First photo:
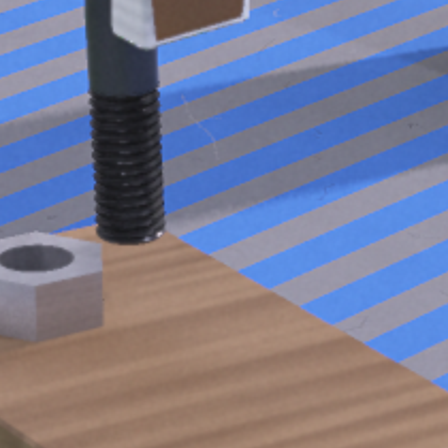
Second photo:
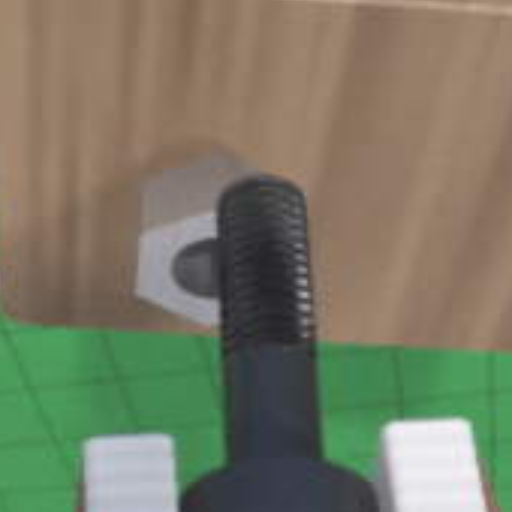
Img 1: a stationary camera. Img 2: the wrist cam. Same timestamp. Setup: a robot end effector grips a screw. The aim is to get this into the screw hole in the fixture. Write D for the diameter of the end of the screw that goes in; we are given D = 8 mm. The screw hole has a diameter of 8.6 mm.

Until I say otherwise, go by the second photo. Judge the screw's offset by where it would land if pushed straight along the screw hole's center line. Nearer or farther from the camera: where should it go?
farther
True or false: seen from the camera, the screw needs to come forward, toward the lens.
False
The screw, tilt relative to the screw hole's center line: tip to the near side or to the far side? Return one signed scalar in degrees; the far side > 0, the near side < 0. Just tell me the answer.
-2
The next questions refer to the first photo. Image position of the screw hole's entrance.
(35, 258)
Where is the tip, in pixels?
(130, 232)
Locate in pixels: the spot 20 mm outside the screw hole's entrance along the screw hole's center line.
(30, 88)
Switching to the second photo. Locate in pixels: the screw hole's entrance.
(216, 269)
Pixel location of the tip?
(260, 203)
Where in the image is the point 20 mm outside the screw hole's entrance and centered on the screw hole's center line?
(218, 446)
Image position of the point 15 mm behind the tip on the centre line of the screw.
(268, 343)
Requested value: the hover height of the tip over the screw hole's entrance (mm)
1.7
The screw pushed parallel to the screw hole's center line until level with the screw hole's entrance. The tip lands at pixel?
(260, 189)
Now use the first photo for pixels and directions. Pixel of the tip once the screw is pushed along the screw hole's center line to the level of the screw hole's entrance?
(131, 247)
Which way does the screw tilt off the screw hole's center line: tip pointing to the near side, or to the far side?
far side
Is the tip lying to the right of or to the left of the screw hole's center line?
right
